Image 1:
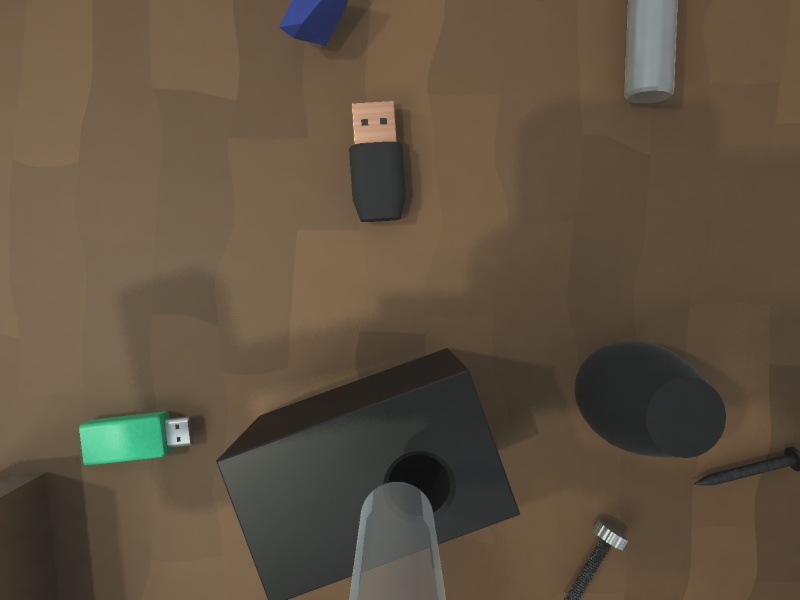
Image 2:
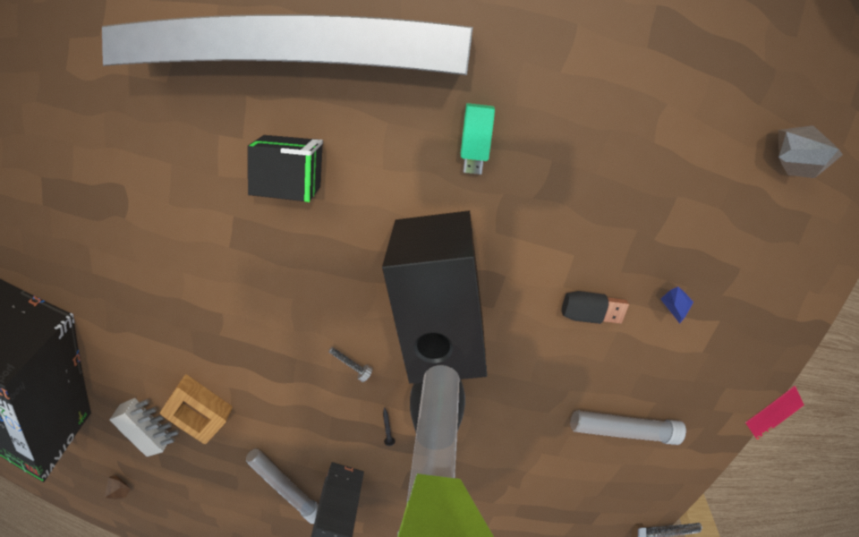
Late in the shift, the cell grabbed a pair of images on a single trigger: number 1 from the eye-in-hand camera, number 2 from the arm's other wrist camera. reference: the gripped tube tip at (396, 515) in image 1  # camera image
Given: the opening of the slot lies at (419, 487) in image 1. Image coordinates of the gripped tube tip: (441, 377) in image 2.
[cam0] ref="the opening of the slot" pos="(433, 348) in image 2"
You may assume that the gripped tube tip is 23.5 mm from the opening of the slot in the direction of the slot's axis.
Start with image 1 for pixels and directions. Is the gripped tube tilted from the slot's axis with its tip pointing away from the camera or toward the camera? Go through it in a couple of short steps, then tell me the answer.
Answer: Tip at (396, 515)
20 mm back along its center line: (397, 571)
If it were straight, that would be at (399, 566)
The difference has a component of 4.3 px away from the camera
At about 6.66 px/mm, that's 4.3 / 6.66 = 0.6 mm
Its back end leans asin(0.6 / 20) = 2° that way, so its tip points toward the camera
Answer: toward
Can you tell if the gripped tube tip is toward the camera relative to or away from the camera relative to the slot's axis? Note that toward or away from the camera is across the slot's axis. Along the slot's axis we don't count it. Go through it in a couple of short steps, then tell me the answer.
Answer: Image 1: tip at (396, 515), slot at (419, 487)
Image 2: tip at (441, 377), slot at (433, 348)
Let g be the gap along the axis, d the offset away from image 1's camera, and s the offset to the right in image 1
s ≈ -5.1 mm
In image 1 it looks 4.1 mm out along the axis: 0.33 g + 0.94 d + 0.05 s = 4.1
In image 2 it looks 10.7 mm out along the axis: 0.62 g - 0.03 d + 0.78 s = 10.7
Solving: g = 23.5 mm, d = -3.6 mm
Answer: toward
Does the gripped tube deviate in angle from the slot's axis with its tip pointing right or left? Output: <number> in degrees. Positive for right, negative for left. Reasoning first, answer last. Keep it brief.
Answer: Tip at (396, 515)
20 mm back along its center line: (397, 571)
If it were straight, that would be at (399, 566)
The difference has a component of 2.9 px left
At about 6.76 px/mm, that's 2.9 / 6.76 = 0.4 mm
Its back end leans asin(0.4 / 20) = 1° that way, so its tip points right
Answer: 1
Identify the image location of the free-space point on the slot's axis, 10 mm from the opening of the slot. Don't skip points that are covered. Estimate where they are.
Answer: (422, 503)
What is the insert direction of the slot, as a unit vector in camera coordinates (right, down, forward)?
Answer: [-0.03, -0.03, 1.00]
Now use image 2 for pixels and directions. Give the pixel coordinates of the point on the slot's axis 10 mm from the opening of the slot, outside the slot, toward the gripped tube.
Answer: (432, 363)
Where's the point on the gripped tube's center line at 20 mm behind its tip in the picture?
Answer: (438, 415)
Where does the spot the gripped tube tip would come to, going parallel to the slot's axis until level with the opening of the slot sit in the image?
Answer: (443, 339)
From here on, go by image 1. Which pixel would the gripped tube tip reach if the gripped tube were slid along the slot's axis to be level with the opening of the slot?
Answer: (394, 474)
